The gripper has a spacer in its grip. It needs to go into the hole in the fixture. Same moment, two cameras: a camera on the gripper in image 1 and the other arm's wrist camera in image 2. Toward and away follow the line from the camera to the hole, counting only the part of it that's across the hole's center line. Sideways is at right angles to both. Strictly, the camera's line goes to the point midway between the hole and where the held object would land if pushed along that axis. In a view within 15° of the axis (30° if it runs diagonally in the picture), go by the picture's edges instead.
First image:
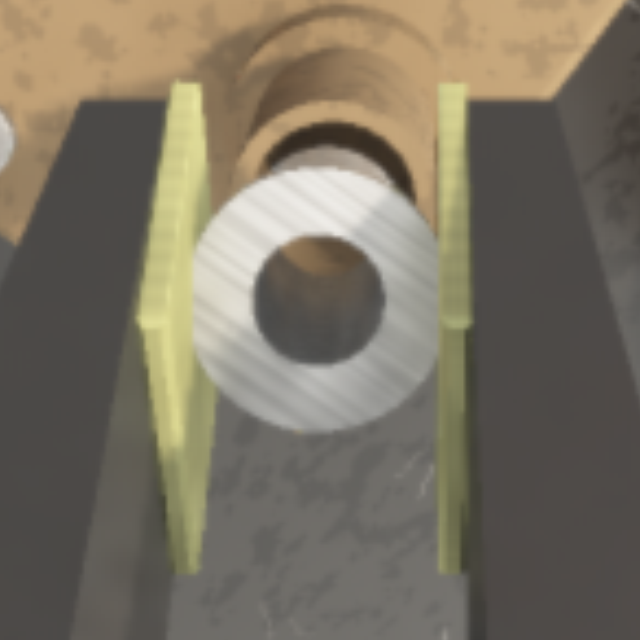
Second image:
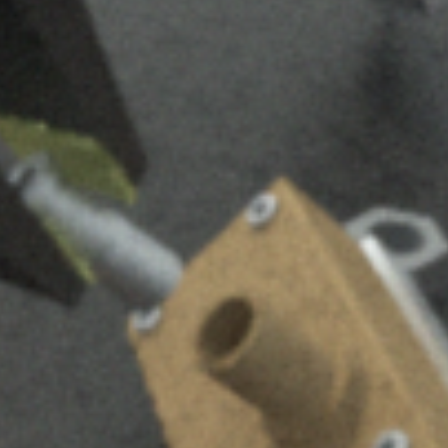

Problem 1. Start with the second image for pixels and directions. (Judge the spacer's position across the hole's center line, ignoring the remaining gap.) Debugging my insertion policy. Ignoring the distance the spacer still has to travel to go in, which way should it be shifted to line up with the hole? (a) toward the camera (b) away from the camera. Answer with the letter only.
a
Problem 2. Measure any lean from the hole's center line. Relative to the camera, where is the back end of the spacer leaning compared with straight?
Away from the camera
